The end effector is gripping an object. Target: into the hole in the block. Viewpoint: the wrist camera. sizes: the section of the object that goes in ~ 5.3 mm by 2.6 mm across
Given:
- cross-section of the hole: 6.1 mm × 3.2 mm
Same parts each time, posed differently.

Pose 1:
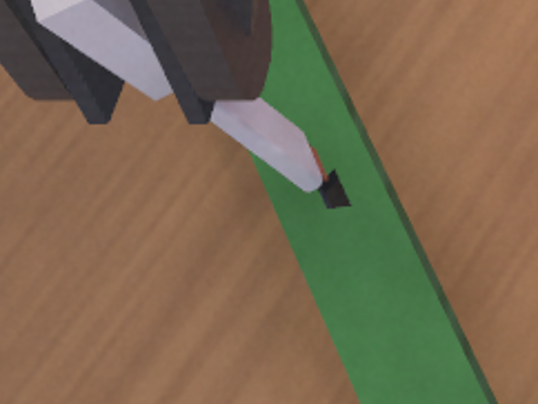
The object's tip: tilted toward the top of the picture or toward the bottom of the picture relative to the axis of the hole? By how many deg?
down, 3 deg
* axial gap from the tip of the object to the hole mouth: 2.7 mm

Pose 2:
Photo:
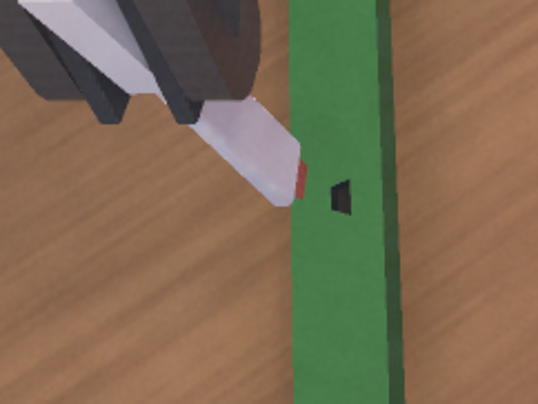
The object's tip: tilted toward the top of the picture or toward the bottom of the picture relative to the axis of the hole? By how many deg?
down, 10 deg
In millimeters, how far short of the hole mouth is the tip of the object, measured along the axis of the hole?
Can't tell exactly when looking along the axis: about 22 to 41 mm. A look from the side would help.

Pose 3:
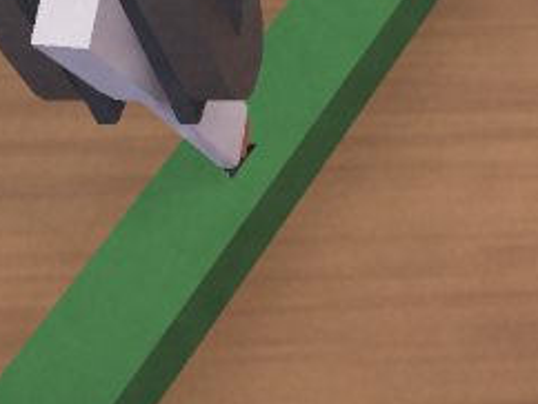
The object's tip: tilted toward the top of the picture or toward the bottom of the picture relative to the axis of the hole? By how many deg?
up, 8 deg
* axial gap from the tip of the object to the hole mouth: 5.9 mm

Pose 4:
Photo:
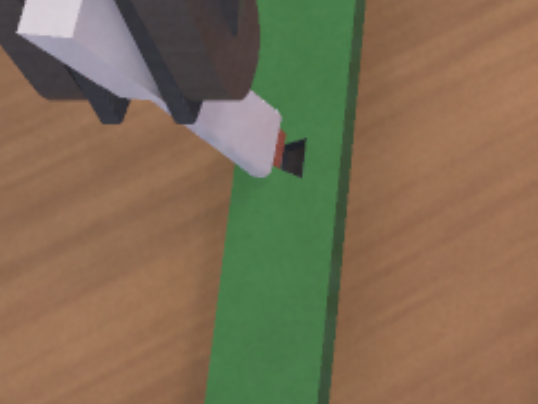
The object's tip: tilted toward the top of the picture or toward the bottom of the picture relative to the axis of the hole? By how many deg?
0 deg
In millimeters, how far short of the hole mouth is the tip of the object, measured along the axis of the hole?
Can't tell exactly when looking along the axis: about 2 to 19 mm. A look from the side would help.

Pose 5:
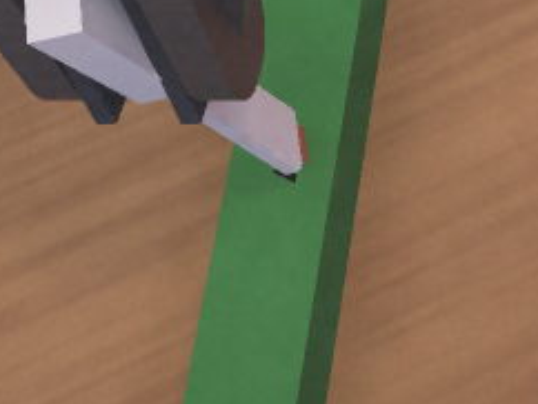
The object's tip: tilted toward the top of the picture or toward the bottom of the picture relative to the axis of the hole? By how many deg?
0 deg
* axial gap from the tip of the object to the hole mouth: 0.9 mm
